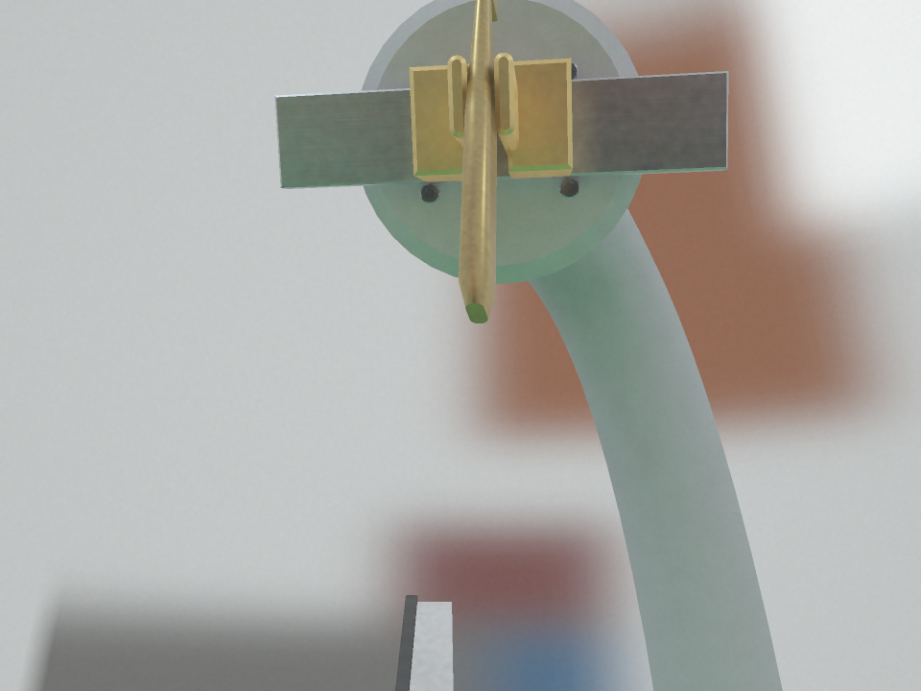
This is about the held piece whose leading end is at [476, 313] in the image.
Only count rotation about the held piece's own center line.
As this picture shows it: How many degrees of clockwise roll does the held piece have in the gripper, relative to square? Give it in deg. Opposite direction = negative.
-6
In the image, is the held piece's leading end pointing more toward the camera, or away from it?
toward
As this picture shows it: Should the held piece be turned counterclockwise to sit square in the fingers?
no
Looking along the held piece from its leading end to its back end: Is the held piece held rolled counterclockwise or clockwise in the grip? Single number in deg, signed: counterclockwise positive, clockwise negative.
6
